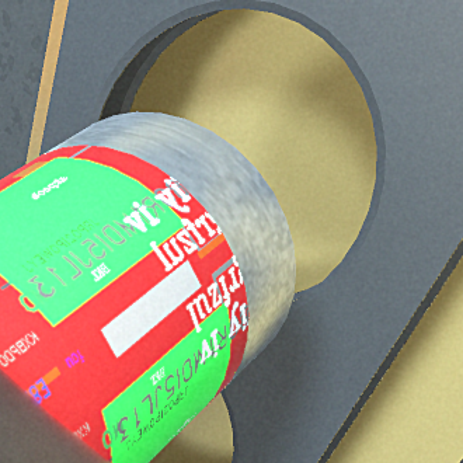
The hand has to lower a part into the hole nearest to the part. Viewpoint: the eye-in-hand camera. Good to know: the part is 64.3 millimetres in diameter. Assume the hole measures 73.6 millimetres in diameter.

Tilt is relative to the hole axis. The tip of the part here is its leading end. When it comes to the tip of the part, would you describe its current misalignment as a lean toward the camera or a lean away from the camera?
Toward
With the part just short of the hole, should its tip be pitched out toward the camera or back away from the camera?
Back away from the camera
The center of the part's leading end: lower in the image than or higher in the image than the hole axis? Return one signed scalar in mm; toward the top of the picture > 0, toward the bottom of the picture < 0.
-10
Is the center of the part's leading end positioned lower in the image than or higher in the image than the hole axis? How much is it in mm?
10 mm lower
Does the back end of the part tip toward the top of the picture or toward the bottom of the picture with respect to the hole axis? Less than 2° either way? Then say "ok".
Down
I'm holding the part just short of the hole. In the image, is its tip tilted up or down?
Up
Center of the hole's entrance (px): (210, 178)
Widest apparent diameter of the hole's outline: 309 px
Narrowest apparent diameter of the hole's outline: 283 px
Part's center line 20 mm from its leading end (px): (105, 292)
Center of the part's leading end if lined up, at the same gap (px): (141, 208)
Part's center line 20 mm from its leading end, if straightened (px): (104, 277)
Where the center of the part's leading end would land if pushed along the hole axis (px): (224, 217)
